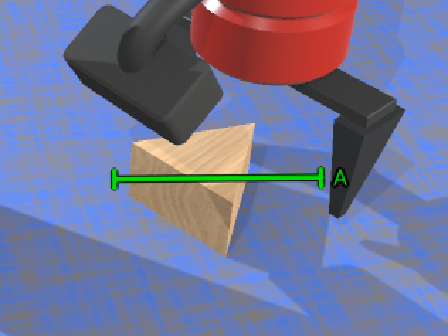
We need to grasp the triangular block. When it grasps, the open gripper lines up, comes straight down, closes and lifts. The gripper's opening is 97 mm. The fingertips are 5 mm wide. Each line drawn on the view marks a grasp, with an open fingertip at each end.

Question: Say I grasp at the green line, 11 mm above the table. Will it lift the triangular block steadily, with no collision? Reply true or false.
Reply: true
